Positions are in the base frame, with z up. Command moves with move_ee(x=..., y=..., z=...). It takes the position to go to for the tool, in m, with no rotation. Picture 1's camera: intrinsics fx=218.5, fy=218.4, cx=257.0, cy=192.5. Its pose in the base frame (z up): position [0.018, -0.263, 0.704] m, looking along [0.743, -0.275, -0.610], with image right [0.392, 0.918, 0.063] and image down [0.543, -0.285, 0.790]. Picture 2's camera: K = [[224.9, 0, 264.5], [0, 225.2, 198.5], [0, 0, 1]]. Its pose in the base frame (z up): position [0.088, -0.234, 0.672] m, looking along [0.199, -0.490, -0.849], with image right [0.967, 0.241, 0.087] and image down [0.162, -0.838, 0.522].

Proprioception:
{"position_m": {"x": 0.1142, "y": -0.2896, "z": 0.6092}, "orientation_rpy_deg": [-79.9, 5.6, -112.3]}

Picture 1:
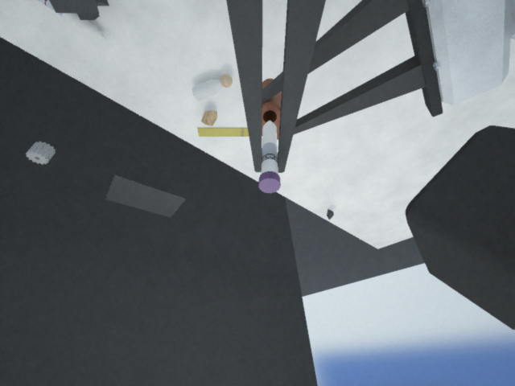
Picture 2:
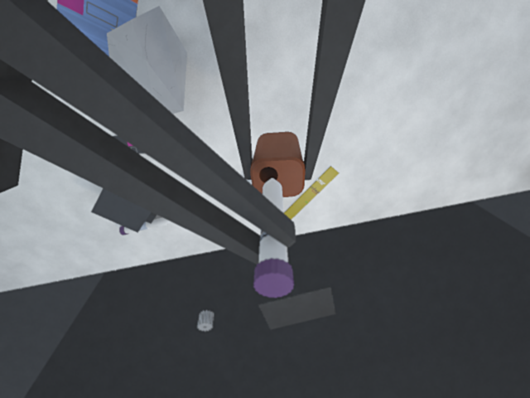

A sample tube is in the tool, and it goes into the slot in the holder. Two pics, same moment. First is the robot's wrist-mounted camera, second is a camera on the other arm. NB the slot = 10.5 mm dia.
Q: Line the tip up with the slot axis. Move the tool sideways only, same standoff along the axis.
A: move_ee(x=0.1117, y=-0.2885, z=0.6089)
